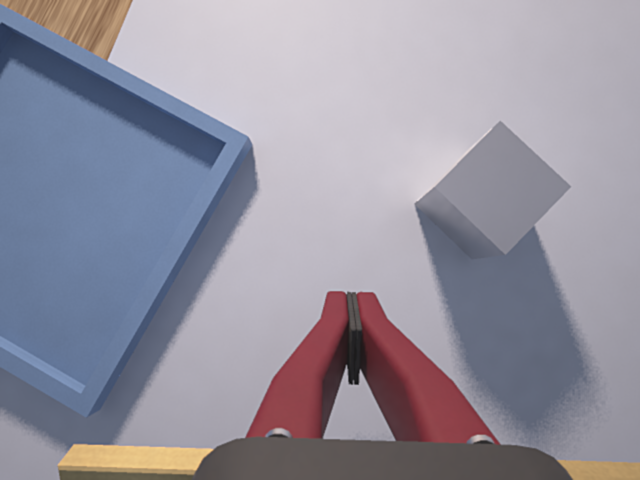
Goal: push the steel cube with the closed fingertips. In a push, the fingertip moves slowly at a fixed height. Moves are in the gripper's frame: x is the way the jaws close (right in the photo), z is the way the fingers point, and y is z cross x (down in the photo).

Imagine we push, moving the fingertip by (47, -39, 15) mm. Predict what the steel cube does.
It slides along with almost no turn.
